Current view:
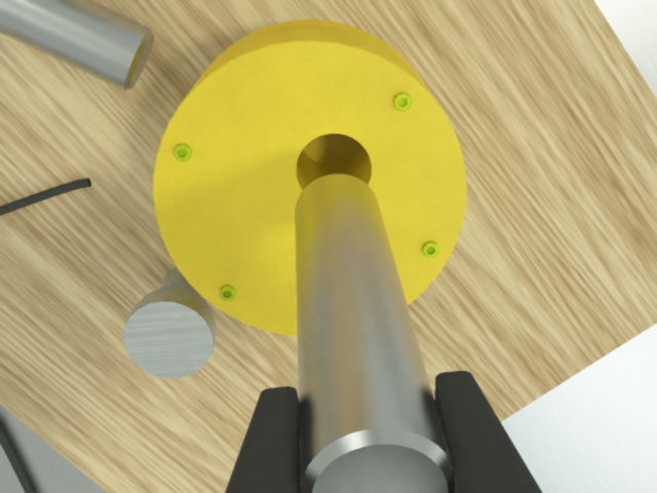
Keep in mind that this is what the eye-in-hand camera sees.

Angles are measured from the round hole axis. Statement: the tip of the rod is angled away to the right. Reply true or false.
false
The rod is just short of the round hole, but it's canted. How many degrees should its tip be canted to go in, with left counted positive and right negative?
-2°
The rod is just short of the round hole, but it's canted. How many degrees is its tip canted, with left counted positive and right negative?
+2°
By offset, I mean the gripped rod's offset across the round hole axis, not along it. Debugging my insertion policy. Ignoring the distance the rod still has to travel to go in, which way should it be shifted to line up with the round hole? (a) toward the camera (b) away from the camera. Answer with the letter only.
a
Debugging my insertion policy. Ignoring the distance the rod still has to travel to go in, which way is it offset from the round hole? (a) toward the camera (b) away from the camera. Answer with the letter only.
b
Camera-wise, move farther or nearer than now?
Nearer
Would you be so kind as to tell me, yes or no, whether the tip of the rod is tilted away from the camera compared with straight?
No
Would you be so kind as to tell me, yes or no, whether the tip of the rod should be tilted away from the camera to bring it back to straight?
Yes
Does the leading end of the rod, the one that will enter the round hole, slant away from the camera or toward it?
toward
